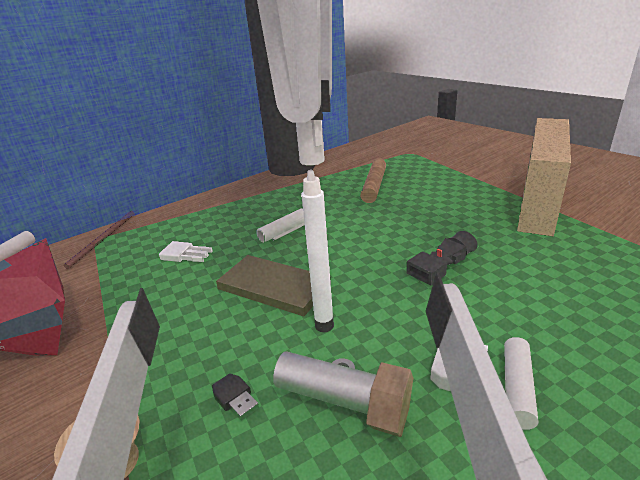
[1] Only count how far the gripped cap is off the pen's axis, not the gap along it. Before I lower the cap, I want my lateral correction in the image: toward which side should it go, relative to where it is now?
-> The left.
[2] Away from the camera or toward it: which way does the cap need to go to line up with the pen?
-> toward
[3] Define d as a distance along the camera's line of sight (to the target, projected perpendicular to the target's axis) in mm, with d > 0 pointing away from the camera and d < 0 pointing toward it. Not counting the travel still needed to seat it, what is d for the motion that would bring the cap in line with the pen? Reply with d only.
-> -3.8
